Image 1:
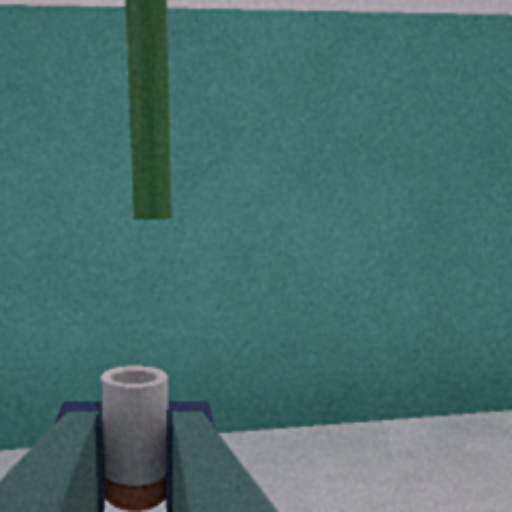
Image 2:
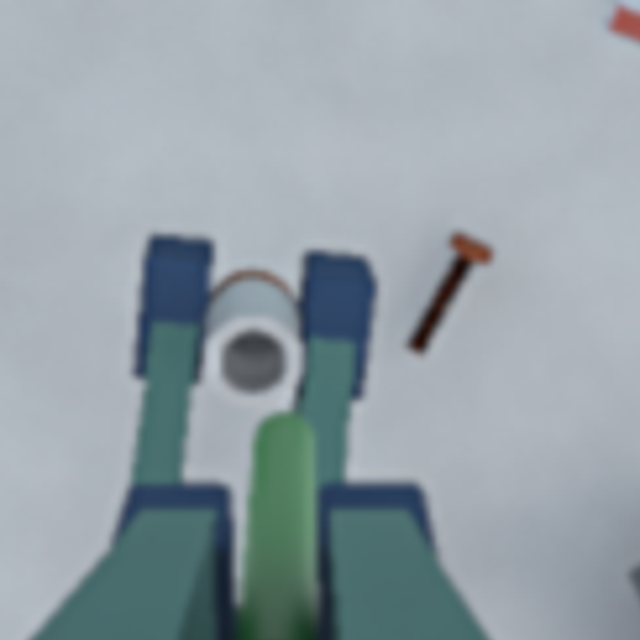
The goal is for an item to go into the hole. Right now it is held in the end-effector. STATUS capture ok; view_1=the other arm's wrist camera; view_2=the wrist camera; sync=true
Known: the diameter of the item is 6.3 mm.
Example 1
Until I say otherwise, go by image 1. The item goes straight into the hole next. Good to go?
Not yet. Tilt the item's tail end 3° to the near side, pivoting on its leading end. Shift the item 3.1 mm left. Then slide it straight in.
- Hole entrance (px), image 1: (134, 376)
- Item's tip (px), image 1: (152, 218)
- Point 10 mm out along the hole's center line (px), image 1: (134, 319)
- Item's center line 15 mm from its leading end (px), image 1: (149, 116)
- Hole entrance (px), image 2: (253, 363)
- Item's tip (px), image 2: (283, 440)
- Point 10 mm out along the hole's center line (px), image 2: (253, 388)
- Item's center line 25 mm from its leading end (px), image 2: (280, 513)
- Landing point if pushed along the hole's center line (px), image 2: (279, 368)
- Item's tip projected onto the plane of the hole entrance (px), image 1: (152, 376)
